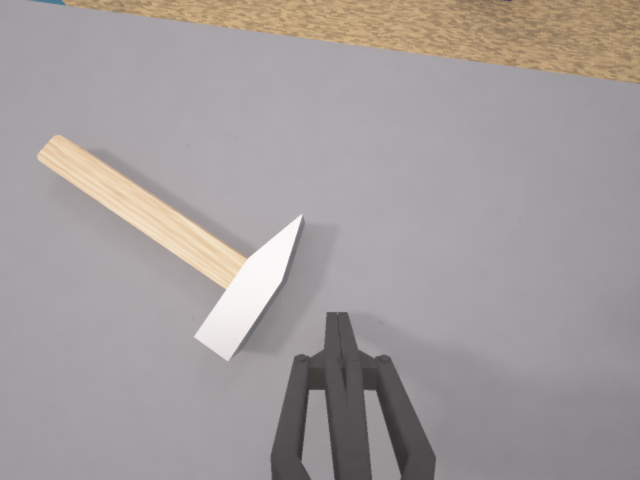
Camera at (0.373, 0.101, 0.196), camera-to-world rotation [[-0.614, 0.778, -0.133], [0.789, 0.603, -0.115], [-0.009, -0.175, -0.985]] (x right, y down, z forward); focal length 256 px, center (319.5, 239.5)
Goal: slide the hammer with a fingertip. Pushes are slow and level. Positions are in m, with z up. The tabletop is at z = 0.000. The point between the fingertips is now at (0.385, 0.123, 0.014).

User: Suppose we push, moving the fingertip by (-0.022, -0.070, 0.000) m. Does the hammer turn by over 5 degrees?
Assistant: Yes.

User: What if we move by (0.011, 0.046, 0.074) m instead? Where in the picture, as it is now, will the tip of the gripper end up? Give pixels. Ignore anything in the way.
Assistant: (428, 452)

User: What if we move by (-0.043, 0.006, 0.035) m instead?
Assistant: (395, 274)
